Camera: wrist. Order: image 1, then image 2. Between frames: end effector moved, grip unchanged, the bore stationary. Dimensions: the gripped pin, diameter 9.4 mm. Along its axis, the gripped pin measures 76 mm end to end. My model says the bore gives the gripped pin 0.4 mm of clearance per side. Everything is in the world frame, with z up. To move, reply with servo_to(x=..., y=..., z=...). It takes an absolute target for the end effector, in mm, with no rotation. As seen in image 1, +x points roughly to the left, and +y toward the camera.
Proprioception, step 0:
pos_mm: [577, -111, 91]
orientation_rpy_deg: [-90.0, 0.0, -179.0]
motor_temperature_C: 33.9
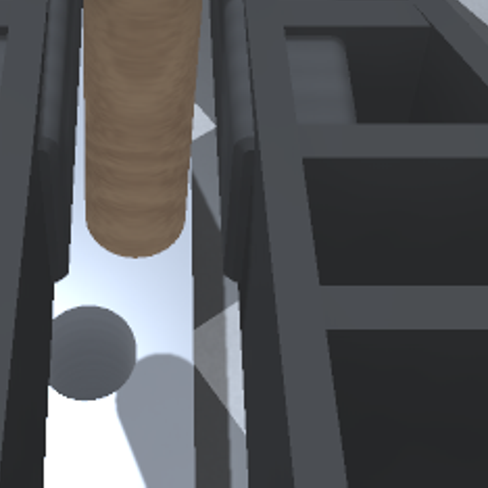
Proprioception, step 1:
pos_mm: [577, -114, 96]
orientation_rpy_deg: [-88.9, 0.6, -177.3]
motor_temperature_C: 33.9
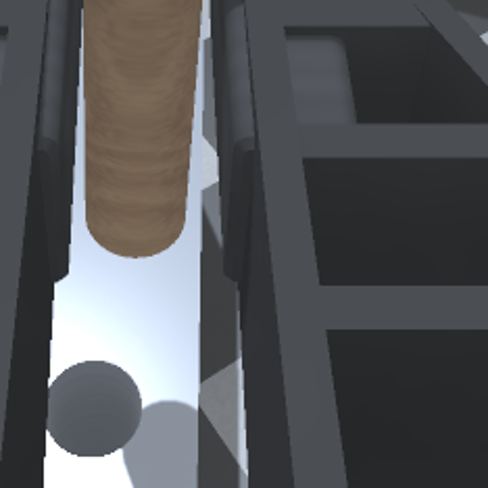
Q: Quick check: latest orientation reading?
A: [-88.9, 0.6, -177.3]

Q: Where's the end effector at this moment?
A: [577, -114, 96]

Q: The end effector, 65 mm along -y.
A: servo_to(x=577, y=-179, z=96)
